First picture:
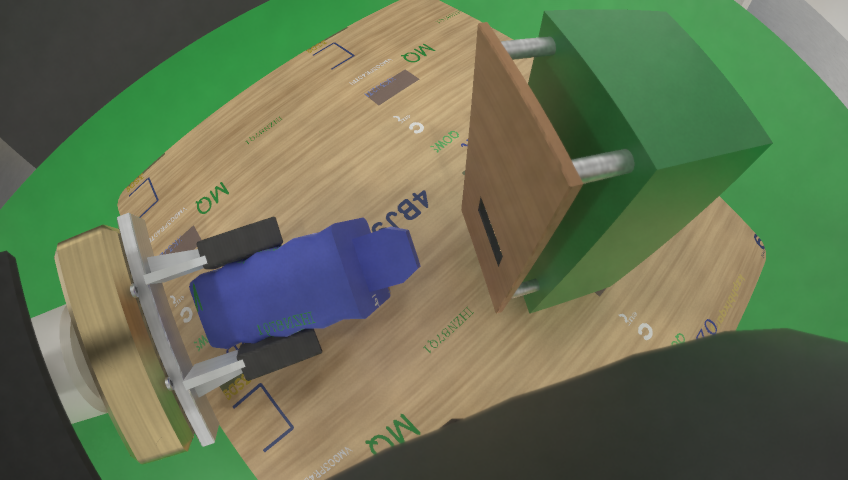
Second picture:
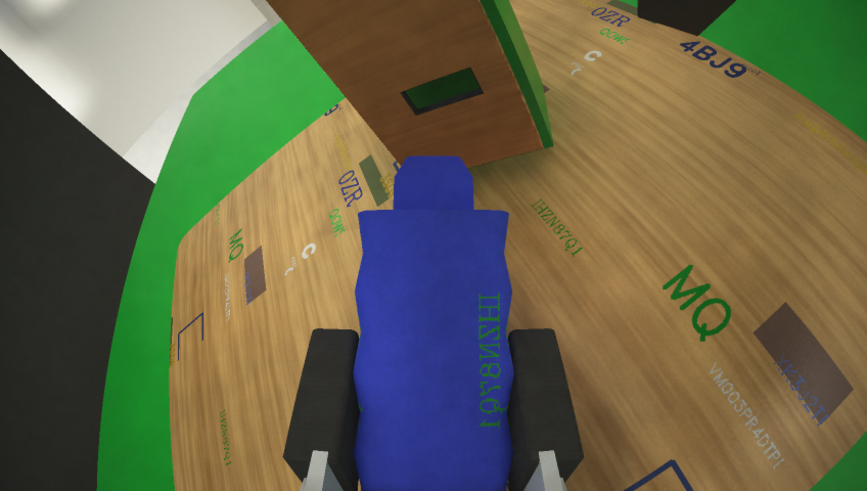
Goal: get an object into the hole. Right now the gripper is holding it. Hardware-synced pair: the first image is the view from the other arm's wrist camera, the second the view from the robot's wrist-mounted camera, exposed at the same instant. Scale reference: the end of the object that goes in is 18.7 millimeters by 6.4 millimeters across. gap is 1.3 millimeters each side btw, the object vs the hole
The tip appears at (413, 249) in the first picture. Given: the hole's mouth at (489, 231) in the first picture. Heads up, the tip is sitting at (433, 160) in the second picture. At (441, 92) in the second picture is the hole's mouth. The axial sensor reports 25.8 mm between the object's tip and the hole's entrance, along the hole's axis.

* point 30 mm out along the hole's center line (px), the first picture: (401, 254)
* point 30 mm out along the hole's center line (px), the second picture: (434, 167)
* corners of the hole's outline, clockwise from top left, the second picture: (402, 93), (469, 68), (481, 92), (416, 114)
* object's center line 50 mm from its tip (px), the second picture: (433, 367)
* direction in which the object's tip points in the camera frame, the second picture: [0.00, -0.97, 0.24]
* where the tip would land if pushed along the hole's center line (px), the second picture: (439, 97)
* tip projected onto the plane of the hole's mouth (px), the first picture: (488, 230)
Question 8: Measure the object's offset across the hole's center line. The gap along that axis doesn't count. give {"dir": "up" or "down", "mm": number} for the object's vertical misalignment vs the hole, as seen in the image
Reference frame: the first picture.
{"dir": "up", "mm": 0.6}
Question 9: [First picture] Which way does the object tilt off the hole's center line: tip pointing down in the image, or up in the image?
up
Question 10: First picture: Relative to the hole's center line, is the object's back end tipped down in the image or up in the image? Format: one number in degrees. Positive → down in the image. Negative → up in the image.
3
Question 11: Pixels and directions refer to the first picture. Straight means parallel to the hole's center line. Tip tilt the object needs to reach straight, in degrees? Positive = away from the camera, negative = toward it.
+18°
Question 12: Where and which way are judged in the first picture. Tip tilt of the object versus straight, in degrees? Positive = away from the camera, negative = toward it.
-18°
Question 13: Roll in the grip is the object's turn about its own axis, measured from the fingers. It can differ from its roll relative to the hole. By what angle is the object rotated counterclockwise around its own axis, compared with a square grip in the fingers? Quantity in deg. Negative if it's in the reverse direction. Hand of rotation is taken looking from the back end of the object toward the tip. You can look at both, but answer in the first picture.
0
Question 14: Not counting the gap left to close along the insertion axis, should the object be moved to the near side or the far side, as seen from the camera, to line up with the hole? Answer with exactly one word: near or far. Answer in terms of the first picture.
near
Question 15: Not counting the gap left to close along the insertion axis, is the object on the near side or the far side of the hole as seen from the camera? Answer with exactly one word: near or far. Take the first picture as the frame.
far
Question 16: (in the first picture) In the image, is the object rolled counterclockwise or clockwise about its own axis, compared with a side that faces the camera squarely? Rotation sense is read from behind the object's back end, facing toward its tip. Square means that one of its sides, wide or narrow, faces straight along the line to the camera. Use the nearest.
clockwise
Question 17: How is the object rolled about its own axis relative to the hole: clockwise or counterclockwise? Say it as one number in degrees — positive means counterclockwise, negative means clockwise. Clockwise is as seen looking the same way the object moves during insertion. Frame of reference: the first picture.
-27
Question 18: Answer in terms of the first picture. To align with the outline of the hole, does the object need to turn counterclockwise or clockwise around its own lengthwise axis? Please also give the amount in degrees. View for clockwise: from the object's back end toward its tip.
counterclockwise, 27 deg
